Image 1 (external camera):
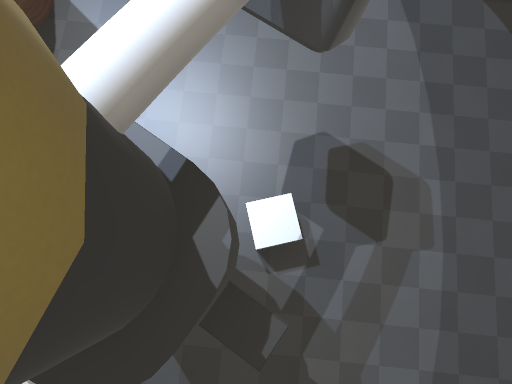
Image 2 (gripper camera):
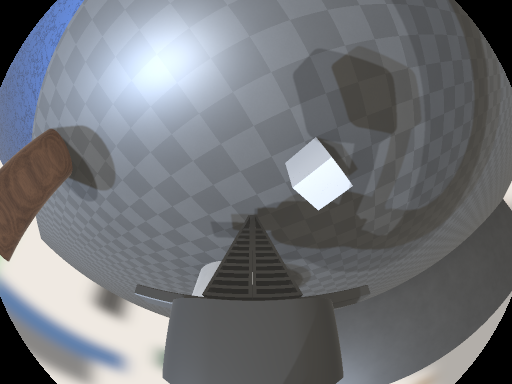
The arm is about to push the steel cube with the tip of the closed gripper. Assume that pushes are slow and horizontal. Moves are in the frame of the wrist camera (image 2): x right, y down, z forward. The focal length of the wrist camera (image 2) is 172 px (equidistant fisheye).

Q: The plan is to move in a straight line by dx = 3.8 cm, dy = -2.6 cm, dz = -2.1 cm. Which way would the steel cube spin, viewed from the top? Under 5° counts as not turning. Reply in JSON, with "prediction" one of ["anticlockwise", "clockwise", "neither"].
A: {"prediction": "anticlockwise"}

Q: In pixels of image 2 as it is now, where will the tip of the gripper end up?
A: (317, 178)
